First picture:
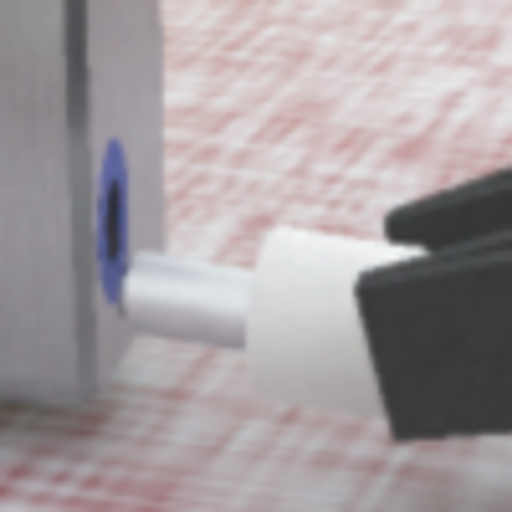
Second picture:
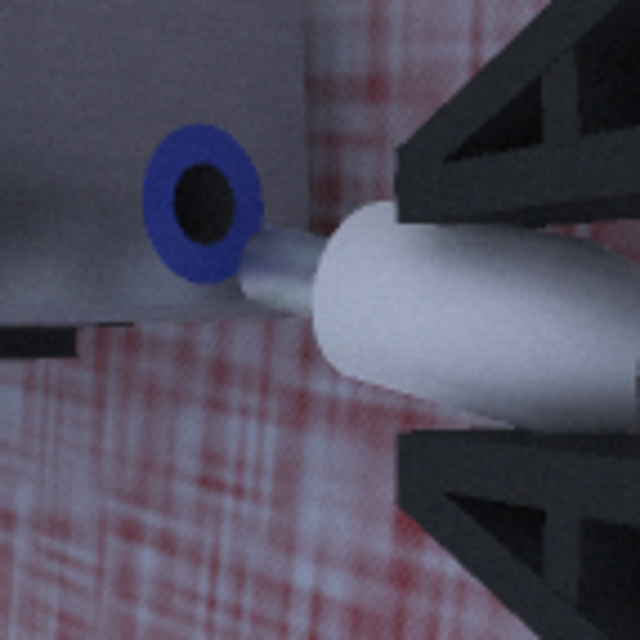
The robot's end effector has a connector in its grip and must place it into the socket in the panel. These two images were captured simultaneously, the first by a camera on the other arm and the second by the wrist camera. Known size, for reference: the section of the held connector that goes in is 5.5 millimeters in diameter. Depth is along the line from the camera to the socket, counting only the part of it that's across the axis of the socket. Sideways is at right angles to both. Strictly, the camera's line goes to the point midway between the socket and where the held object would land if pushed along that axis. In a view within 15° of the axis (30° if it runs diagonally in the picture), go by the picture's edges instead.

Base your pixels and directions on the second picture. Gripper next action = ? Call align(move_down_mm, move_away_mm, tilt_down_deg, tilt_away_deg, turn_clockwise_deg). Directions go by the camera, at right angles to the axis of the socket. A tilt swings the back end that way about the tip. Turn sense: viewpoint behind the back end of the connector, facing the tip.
align(-4.4, -3.2, -11, 1, 0)
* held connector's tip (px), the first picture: (127, 291)
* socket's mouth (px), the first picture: (113, 221)
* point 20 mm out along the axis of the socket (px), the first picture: (389, 247)
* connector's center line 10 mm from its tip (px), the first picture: (260, 312)
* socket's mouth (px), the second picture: (204, 204)
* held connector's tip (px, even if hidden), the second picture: (260, 263)
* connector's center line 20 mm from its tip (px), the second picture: (482, 316)
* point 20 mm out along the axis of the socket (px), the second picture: (423, 183)
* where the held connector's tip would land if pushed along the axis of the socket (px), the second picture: (242, 264)
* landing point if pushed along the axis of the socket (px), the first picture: (103, 288)
